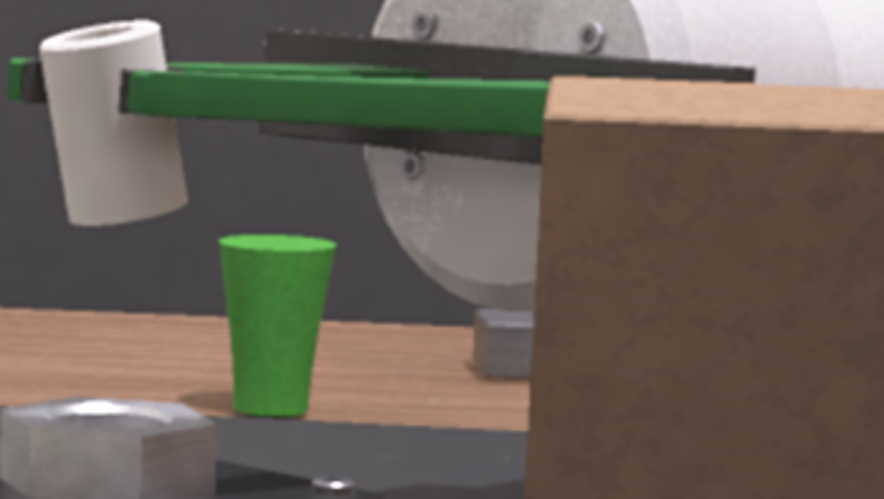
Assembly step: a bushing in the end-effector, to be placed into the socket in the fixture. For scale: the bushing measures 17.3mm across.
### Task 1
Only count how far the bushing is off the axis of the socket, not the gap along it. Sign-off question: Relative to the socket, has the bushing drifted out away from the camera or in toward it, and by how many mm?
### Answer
In toward the camera, 15.2 mm

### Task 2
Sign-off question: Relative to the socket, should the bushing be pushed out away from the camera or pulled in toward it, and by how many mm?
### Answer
Out away from the camera, 15.2 mm

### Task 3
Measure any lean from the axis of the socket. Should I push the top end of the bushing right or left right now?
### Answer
Right

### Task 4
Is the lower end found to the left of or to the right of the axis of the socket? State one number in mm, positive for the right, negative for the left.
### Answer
+2.0

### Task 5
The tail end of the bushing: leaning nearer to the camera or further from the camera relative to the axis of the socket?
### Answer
nearer

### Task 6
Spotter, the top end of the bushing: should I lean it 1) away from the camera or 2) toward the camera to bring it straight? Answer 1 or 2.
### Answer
1

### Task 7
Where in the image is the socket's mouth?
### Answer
x=108, y=415

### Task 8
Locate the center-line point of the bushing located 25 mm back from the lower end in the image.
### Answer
x=100, y=41

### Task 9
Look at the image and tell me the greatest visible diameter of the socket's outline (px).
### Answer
116 px

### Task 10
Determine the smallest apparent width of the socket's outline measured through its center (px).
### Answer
21 px

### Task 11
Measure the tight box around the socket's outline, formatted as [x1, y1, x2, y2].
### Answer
[50, 405, 166, 426]

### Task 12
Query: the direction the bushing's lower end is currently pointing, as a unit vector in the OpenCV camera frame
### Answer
[0.18, 0.96, 0.22]

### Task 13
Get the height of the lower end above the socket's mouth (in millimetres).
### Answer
33.1 mm

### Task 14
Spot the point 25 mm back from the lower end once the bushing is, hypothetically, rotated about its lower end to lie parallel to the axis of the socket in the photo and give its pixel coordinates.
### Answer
x=134, y=37

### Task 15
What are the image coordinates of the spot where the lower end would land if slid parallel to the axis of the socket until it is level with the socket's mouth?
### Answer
x=121, y=434
